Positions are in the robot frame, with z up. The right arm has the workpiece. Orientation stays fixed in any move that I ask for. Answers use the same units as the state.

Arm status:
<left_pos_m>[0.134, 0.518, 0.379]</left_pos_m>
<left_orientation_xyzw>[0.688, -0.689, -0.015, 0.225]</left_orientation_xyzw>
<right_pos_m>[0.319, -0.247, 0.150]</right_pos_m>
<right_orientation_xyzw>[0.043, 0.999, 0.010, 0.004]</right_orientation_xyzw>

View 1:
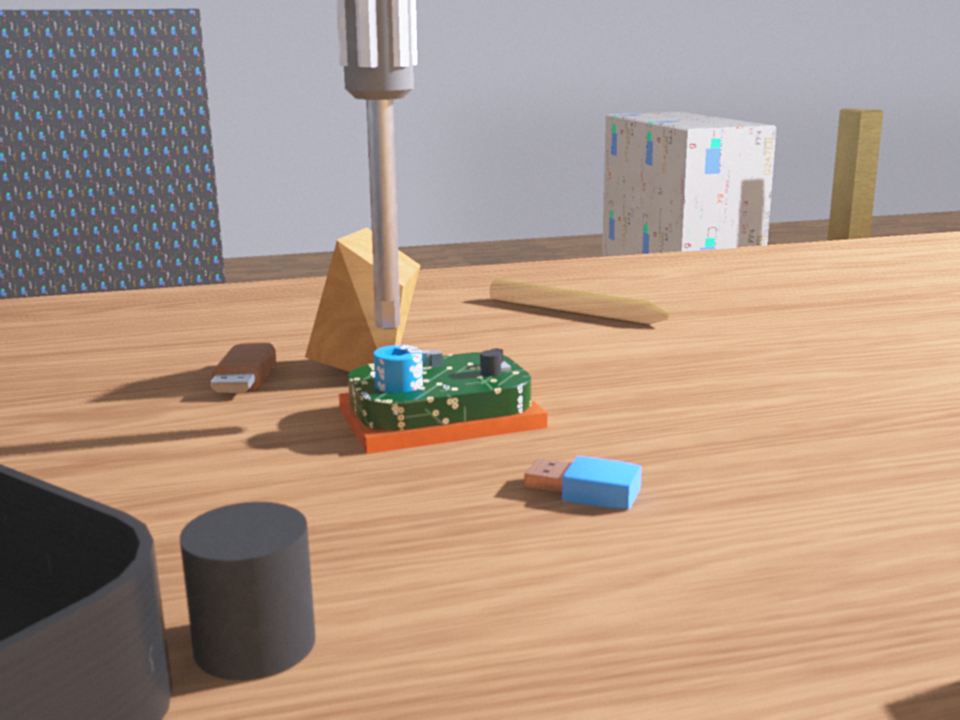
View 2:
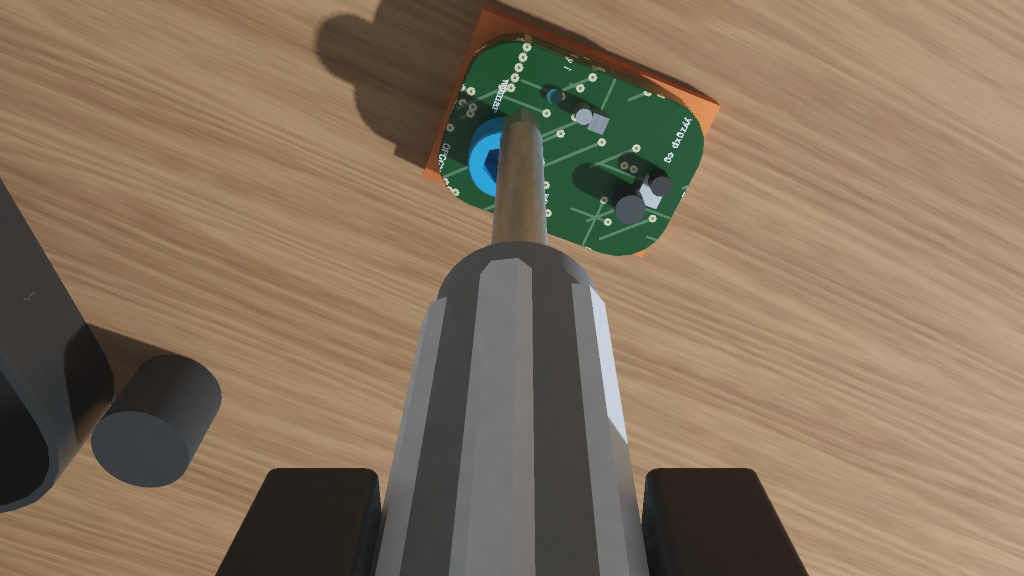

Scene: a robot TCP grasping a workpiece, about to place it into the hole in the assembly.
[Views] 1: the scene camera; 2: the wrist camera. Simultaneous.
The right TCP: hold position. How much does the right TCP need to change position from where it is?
[0.000, 0.000, 0.000]
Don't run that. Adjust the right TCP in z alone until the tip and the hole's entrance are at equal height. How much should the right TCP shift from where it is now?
[0.000, 0.000, -0.006]
